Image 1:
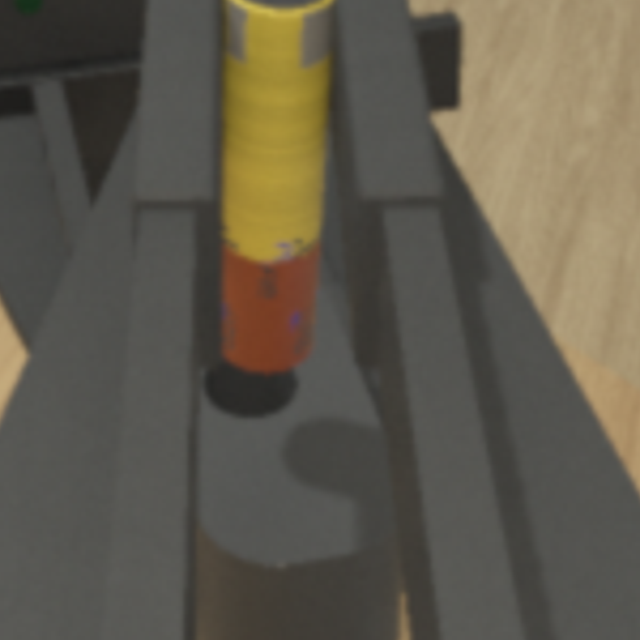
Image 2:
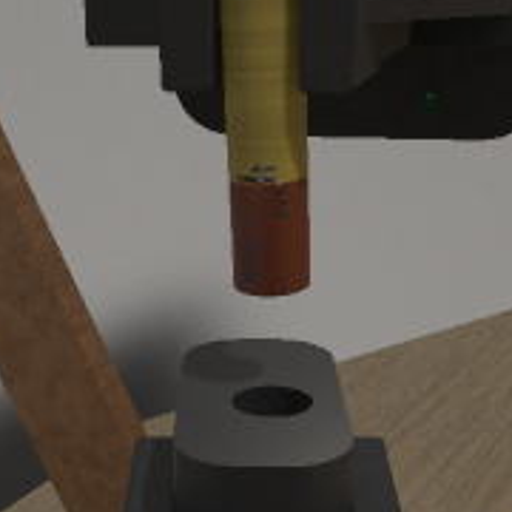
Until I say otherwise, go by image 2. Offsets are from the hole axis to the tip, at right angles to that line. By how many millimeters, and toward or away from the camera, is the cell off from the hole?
7.9 mm away from the camera.
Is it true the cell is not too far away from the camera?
No
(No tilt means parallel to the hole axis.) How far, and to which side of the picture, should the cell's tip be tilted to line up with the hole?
2.6° to the left
